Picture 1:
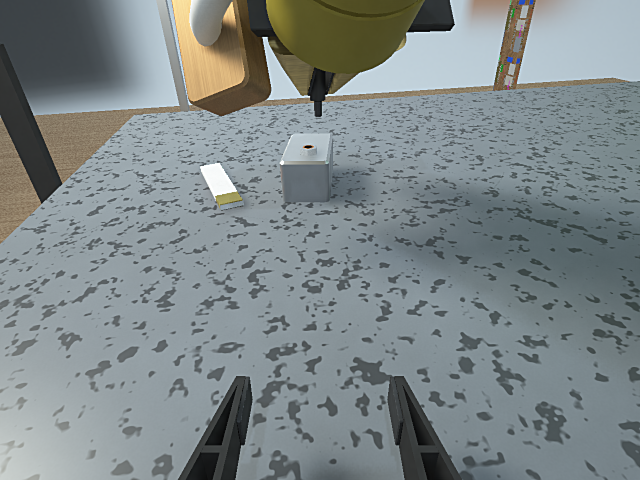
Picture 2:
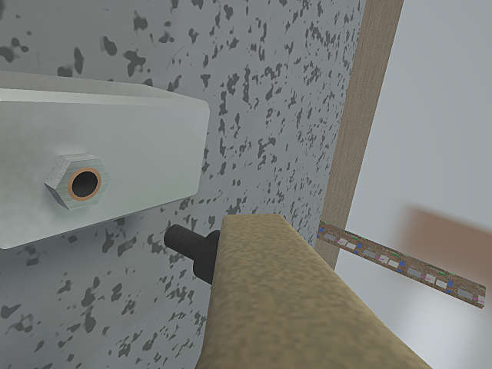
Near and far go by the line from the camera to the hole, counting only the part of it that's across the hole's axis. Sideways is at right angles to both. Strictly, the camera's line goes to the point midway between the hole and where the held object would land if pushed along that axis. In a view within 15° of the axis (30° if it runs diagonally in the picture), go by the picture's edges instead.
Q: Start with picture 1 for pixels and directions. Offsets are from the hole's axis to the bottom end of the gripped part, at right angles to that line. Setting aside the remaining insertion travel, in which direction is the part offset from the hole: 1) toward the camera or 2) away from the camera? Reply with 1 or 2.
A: 2
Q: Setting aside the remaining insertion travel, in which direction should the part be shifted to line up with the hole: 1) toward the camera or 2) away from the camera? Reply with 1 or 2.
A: 1
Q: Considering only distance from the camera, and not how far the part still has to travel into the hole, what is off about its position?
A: It is too far from the camera
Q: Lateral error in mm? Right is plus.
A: 7.9 mm
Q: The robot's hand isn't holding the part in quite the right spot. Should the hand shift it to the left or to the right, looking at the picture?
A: It should shift it to the left.
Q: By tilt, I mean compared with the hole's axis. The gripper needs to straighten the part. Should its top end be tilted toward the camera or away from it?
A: toward
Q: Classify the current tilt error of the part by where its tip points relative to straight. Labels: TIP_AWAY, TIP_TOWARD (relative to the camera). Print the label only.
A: TIP_TOWARD
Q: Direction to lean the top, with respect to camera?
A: Toward the camera.
